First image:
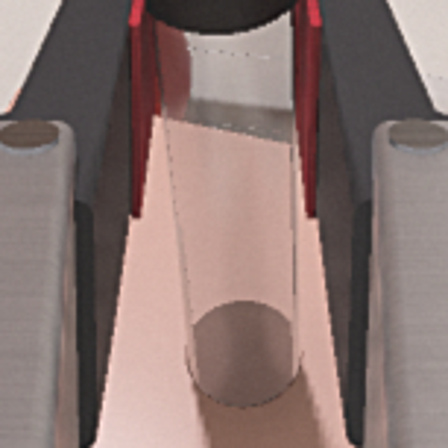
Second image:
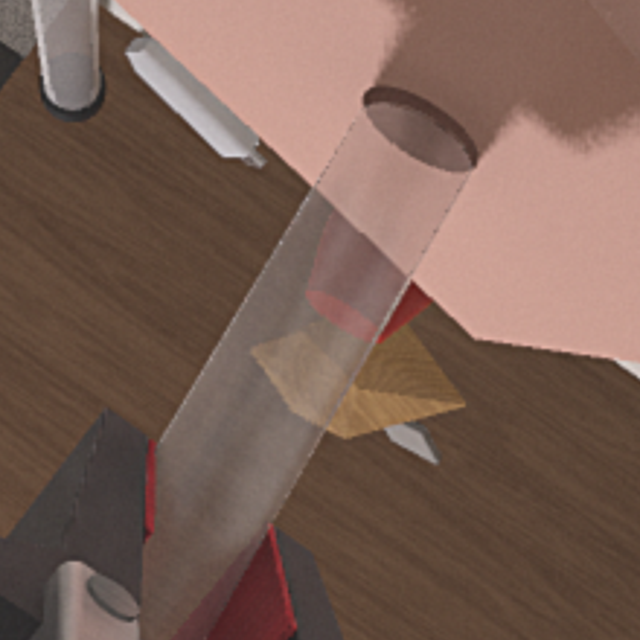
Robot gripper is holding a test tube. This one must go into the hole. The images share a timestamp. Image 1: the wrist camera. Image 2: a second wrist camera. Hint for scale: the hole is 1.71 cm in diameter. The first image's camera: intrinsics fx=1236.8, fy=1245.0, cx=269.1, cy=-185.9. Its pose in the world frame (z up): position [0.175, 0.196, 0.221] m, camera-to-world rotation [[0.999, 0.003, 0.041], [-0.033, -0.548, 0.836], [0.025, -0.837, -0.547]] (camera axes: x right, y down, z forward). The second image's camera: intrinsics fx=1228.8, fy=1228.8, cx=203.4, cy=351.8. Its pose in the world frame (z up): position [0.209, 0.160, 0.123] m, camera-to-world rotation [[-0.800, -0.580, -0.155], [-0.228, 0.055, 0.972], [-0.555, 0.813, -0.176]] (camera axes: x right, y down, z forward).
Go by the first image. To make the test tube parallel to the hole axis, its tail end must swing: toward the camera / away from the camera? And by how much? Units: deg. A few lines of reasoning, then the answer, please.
If it were straight, the test tube would be seen about 33° from end-on
It's seen about 31° from end-on
Its tail end leans 33 - 31 = 2° toward the camera, so its tip points away from the camera
=> 2° away
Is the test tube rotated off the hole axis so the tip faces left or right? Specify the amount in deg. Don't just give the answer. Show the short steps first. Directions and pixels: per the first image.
Tip at (245, 356)
50 mm back along its center line: (230, 118)
If it were straight, that would be at (250, 107)
The difference has a component of 20.4 px left
At about 8.29 px/mm, that's 20.4 / 8.29 = 2.5 mm
Its tail end leans asin(2.5 / 50) = 3° that way, so its tip points right
=> 3° right
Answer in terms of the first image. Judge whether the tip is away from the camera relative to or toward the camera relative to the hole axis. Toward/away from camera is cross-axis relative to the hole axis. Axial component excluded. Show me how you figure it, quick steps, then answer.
The first image: tip at (245, 356), hole at (244, 351)
The second image: tip at (417, 138), hole at (419, 130)
Let g be the gap along the axis, d the offset away from the first image's camera, and s the offset to the right in the first image
s ≈ 0.2 mm
In the first image it looks -0.6 mm out along the axis: 0.55 g + 0.83 d = -0.6
In the second image it looks 1.0 mm out along the axis: 0.91 g + 0.4 d - 0.1 s = 1.0
Solving: g = 2.0 mm, d = -2.1 mm
=> Toward
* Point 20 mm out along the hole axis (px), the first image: (246, 263)
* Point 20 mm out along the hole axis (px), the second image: (335, 256)
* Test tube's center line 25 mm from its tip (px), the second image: (319, 305)
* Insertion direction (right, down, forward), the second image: [0.56, -0.81, 0.18]
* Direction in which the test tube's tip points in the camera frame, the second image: [0.51, -0.84, 0.20]
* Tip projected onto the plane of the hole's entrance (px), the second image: (425, 126)
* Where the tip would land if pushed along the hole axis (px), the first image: (244, 364)
